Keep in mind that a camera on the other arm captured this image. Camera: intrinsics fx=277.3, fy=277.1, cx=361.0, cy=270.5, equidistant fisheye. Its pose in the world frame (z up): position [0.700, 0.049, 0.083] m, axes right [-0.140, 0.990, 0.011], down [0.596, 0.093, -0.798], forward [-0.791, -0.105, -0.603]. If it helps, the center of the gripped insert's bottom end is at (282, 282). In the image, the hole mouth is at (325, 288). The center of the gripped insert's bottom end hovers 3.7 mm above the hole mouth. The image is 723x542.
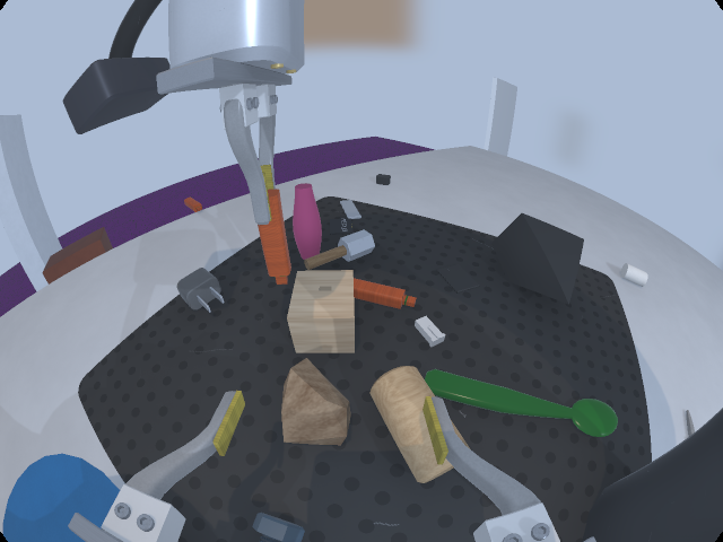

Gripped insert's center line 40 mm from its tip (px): (271, 224)
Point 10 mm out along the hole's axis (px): (324, 275)
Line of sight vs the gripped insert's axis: 51°
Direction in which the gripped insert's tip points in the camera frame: [-0.01, 0.79, 0.62]
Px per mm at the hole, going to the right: 1.7
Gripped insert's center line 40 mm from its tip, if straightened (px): (271, 223)
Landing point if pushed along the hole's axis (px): (283, 287)
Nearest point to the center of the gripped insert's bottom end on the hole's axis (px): (324, 283)
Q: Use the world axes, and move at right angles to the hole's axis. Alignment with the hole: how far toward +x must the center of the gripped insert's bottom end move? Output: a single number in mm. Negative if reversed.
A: -3.2
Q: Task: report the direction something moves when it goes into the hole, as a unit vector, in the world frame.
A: [0.00, 0.00, -1.00]
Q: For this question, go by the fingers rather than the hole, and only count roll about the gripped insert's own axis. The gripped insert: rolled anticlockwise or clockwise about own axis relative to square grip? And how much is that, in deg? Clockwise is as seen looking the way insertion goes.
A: Hard to tell from this view: probably between 9° clockwise and 28° anticlockwise. A closer look or another angle would help.
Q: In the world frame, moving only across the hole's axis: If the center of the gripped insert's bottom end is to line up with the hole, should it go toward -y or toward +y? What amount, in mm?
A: +y, 26.1 mm
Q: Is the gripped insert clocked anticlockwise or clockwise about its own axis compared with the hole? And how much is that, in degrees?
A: Unclear from this view: probably between 22° clockwise and 15° anticlockwise. I'd look again from closer, or from another side.
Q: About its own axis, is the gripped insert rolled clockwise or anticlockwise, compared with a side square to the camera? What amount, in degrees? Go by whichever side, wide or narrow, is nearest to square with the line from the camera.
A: Hard to tell from this view: somewhere between 31° clockwise and 6° anticlockwise. I'd look again from closer, or from another side.
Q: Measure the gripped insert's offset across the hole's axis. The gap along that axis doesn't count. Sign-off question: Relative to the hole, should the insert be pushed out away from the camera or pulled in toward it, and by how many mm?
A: In toward the camera, 7.2 mm
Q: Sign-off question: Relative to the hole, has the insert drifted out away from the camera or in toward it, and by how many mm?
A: Out away from the camera, 7.2 mm
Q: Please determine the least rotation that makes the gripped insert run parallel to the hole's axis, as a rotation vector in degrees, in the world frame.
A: [0, -1, 0]
